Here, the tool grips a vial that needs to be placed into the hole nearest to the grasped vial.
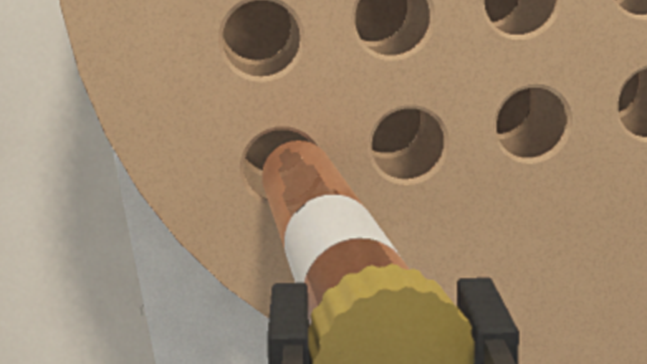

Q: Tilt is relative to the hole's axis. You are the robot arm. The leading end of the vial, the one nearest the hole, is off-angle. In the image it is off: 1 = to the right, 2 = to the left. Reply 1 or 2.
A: 2

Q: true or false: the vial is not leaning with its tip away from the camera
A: false

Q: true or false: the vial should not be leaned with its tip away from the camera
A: true

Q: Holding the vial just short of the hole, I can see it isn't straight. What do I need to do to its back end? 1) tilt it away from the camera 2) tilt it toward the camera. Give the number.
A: 1

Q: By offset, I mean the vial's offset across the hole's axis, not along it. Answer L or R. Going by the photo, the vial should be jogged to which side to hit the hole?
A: L

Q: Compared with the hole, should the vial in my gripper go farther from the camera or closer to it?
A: It should go closer to the camera.

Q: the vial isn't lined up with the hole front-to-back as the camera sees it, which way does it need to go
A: forward, toward the camera
